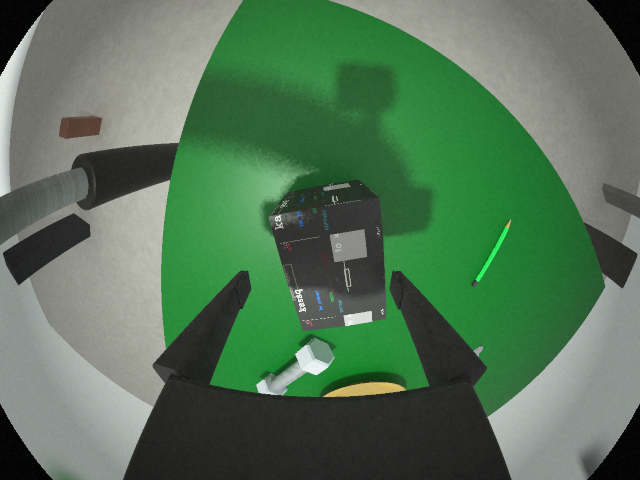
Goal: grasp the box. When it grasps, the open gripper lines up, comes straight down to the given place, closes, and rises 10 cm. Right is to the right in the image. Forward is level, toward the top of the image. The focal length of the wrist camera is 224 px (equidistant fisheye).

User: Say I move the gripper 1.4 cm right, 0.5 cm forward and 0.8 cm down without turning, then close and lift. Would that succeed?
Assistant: Yes.

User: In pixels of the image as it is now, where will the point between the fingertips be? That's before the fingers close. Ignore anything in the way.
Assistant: [337, 270]

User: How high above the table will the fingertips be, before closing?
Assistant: 7.8 cm
